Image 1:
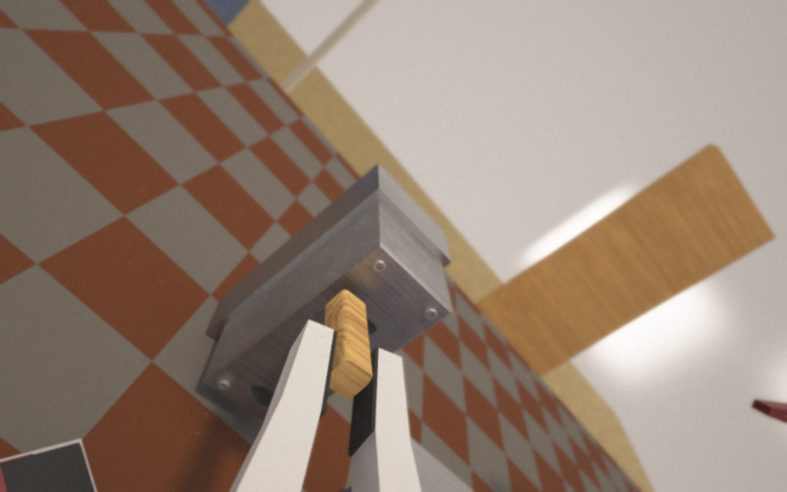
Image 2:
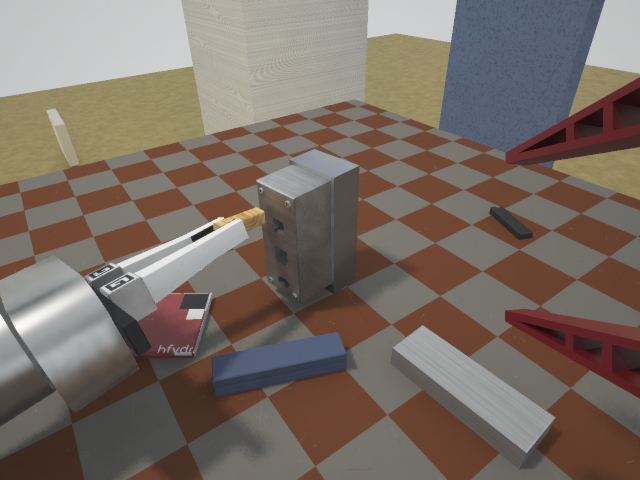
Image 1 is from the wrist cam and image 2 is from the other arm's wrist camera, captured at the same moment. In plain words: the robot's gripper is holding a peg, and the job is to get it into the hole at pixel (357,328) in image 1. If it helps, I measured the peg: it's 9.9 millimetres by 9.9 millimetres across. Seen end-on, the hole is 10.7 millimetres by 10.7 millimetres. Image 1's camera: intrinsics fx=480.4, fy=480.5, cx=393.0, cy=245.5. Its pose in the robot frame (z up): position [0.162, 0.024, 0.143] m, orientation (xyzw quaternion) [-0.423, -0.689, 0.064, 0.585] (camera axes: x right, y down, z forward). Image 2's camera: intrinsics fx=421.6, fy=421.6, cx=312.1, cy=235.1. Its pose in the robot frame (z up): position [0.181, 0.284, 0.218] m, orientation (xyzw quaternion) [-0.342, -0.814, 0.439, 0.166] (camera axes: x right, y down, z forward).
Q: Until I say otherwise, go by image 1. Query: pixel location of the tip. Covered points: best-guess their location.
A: (345, 306)
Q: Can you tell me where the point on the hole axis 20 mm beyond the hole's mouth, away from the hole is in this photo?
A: (355, 371)
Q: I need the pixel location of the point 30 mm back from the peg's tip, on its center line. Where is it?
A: (347, 372)
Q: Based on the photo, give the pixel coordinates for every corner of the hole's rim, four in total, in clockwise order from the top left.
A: (334, 327), (358, 310), (379, 328), (356, 345)
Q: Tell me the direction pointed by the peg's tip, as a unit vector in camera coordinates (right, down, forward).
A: [-0.11, -0.45, 0.88]
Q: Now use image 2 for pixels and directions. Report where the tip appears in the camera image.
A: (260, 215)
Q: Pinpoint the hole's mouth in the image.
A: (278, 227)
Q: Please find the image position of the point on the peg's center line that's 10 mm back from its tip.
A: (248, 220)
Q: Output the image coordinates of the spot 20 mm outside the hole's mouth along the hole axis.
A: (254, 239)
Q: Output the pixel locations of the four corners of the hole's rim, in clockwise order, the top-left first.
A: (272, 217), (283, 223), (284, 236), (274, 230)
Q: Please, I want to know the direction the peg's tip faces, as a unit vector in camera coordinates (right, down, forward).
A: [0.71, -0.33, 0.62]
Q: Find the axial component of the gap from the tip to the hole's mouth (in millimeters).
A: 5.1 mm
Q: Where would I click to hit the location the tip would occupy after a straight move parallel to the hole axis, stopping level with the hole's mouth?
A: (266, 212)
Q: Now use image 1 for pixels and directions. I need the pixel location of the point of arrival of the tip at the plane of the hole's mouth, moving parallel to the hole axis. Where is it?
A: (345, 297)
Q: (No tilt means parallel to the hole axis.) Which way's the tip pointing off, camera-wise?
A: Away from the camera.
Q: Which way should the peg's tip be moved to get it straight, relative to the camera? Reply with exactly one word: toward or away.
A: toward
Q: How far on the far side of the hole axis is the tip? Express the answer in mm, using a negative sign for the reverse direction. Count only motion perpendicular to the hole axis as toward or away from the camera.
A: -12.7
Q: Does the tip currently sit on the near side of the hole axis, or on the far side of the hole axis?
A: Near side
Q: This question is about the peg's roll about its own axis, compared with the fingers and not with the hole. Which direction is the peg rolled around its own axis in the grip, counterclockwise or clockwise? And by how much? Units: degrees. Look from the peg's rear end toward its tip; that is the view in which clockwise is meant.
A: Clockwise, 17°
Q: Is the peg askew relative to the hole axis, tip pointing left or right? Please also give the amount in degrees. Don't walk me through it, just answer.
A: Left, 4°
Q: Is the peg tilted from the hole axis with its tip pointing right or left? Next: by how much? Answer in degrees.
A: Left, 4°
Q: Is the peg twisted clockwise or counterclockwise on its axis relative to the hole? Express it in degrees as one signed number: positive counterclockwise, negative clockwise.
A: 3
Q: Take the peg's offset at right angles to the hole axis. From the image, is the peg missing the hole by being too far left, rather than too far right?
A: Yes
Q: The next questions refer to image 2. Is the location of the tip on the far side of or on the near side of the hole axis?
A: Far side
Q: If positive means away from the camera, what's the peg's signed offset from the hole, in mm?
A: +5.7 mm
